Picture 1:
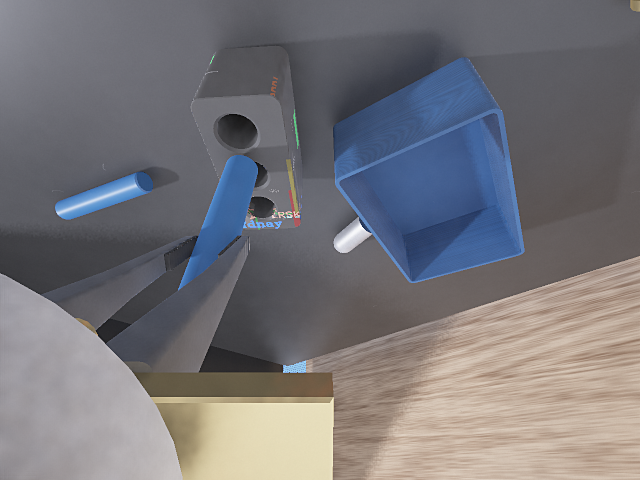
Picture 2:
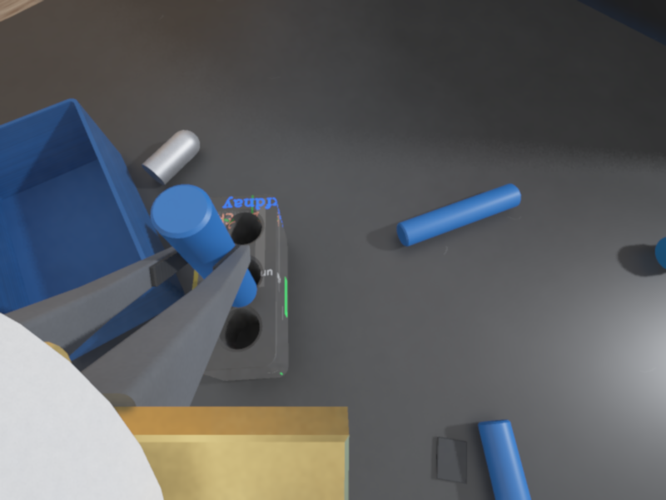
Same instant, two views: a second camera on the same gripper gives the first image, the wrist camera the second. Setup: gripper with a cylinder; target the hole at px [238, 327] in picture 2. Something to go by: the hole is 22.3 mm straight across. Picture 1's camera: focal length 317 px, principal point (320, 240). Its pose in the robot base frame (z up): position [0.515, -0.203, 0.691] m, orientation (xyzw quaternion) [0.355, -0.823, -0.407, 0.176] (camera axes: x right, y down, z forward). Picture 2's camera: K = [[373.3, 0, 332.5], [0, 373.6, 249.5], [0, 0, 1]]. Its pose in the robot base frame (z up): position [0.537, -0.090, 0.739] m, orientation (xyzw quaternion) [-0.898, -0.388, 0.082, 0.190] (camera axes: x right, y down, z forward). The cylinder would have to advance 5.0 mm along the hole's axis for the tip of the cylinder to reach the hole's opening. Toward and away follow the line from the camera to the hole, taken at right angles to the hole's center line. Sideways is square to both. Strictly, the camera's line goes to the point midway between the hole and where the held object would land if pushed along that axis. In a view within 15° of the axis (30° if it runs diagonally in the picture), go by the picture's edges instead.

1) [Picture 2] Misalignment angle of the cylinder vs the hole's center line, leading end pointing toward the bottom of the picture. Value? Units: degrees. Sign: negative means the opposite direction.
-3
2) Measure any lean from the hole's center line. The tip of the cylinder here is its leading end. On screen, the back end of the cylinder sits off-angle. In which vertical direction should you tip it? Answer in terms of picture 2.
Up
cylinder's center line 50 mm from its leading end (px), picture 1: (222, 230)
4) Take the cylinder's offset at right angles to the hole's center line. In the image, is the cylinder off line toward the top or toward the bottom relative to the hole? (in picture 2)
Toward the top
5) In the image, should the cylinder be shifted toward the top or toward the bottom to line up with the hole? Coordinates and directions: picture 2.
Toward the bottom
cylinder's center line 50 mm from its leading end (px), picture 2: (217, 260)
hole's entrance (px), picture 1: (237, 134)
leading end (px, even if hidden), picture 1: (242, 167)
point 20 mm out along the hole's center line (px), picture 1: (231, 157)
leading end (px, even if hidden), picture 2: (239, 291)
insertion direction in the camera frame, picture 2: [0.00, 0.40, 0.91]
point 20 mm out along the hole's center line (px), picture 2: (229, 319)
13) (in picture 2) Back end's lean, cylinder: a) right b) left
a
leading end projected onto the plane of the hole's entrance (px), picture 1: (243, 161)
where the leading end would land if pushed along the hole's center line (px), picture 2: (241, 293)
